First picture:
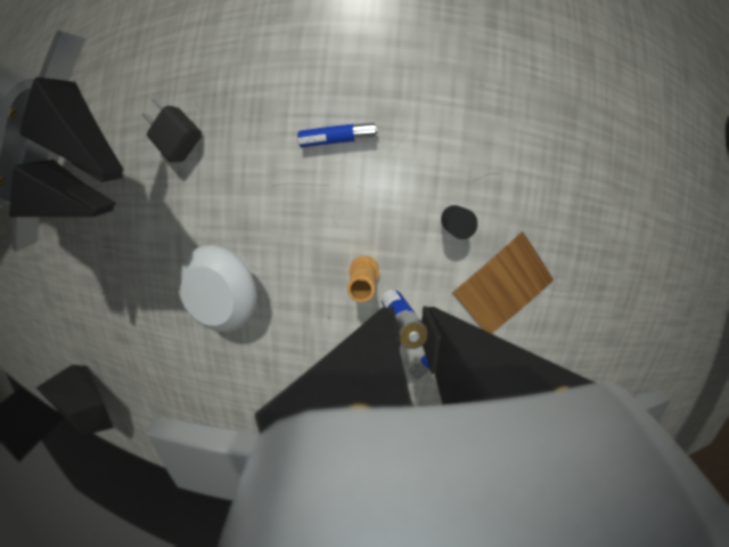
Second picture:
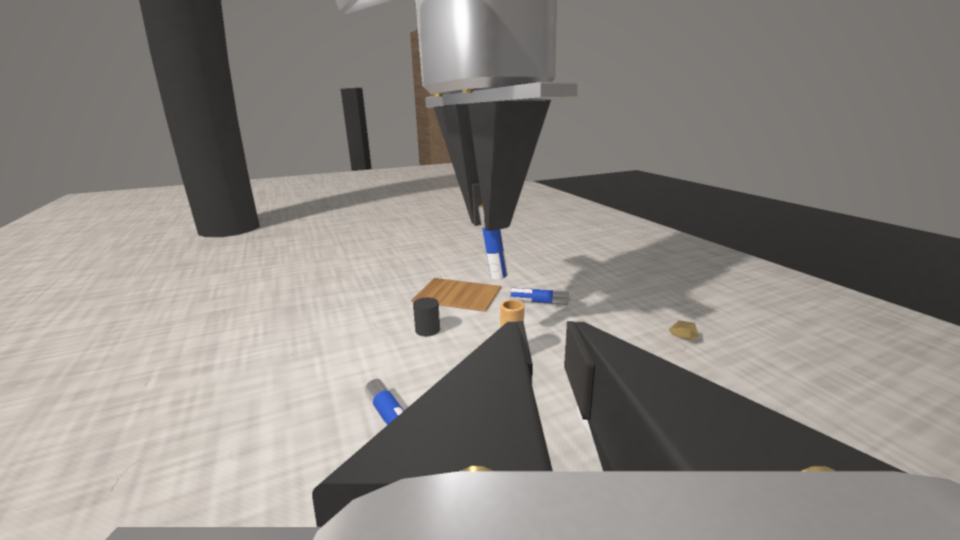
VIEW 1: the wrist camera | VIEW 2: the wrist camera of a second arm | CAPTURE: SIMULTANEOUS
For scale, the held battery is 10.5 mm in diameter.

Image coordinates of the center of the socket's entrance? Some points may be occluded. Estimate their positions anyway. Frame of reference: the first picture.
[360, 289]

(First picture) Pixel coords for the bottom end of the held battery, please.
[392, 300]

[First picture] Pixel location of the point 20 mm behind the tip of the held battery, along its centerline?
[400, 313]

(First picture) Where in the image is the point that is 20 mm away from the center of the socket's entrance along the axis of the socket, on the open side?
[357, 305]

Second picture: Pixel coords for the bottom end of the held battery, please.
[499, 276]

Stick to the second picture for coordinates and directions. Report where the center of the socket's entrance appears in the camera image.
[512, 304]

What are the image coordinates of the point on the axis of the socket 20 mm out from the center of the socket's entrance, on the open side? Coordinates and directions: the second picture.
[513, 273]

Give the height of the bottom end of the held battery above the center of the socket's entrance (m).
0.0118

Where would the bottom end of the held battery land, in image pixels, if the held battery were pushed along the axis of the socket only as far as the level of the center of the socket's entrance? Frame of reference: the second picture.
[499, 294]

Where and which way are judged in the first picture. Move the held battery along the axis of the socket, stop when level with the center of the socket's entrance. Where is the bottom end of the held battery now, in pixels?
[391, 291]

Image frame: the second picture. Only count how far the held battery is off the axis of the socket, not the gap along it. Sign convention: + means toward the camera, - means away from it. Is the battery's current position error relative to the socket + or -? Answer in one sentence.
The error is -.

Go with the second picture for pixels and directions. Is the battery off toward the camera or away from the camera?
away from the camera
